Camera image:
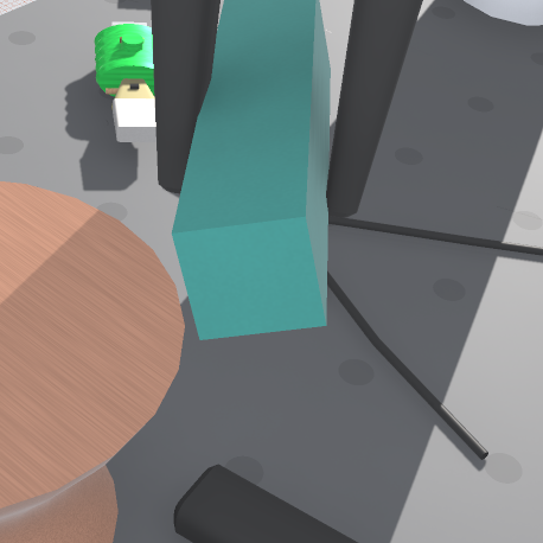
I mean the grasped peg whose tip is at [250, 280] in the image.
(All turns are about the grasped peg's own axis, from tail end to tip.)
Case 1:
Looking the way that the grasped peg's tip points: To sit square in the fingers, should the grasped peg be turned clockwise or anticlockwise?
anticlockwise

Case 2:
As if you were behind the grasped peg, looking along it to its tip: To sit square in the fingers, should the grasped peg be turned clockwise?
no
